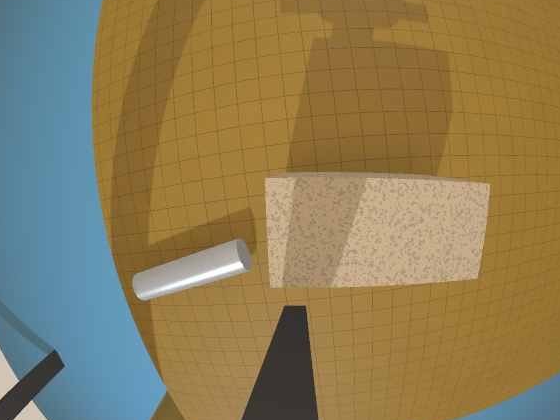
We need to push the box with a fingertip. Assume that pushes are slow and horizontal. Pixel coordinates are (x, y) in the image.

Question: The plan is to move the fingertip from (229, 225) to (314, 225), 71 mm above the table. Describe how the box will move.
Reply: It slides along with almost no turn.
